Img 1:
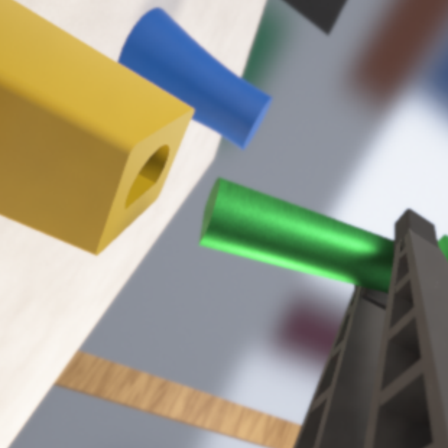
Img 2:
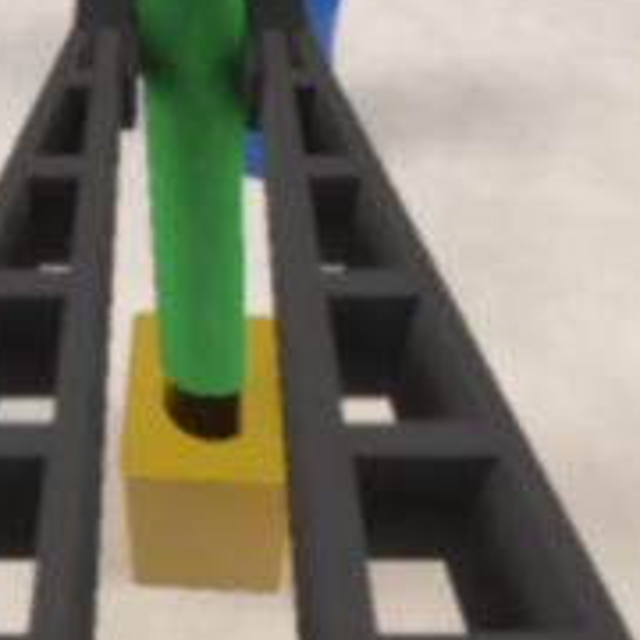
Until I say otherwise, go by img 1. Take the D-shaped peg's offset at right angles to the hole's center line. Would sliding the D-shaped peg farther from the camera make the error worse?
No
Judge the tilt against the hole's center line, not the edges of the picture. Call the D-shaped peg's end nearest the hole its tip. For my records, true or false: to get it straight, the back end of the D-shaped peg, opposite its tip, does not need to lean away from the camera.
True
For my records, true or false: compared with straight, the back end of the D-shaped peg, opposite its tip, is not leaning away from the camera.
False
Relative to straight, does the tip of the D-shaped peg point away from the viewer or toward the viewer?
toward
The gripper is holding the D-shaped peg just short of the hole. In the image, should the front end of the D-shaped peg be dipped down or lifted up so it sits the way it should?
up
